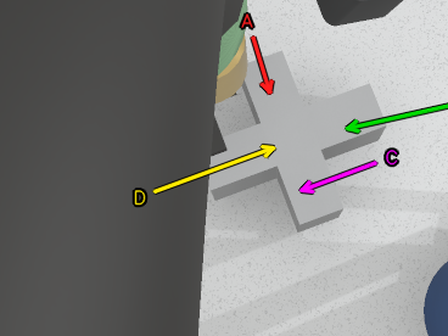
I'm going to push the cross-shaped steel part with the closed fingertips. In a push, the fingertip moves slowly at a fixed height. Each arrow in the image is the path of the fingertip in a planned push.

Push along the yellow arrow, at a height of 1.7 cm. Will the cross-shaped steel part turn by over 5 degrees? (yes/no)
no
